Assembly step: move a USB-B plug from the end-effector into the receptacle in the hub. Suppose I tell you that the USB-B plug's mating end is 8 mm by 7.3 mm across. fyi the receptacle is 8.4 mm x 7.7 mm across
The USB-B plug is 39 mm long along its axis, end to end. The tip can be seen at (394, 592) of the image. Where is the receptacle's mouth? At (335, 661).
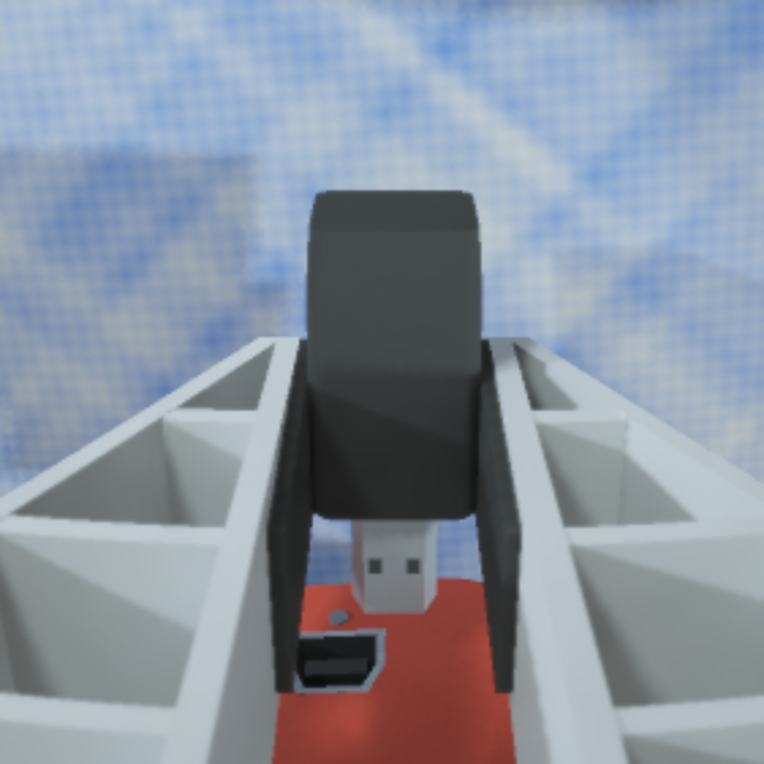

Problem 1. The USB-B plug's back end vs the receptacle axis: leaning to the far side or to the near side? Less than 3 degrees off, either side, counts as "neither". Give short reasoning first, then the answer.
If it were straight, the USB-B plug would be seen about 49° from end-on
It's seen about 54° from end-on
Its back end leans 54 - 49 = 5° to the far side, so its tip points to the near side
Answer: Far side

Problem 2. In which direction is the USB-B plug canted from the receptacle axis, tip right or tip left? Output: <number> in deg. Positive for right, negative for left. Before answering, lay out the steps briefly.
Tip at (394, 592)
30 mm back along its center line: (394, 312)
If it were straight, that would be at (361, 328)
The difference has a component of 36.3 px right
At about 11.6 px/mm, that's 36.3 / 11.6 = 3.1 mm
Its back end leans asin(3.1 / 30) = 6° that way, so its tip points left
Answer: -6

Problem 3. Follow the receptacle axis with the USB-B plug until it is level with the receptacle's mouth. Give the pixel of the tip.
(403, 660)

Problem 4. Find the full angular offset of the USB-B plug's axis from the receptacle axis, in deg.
8 degrees
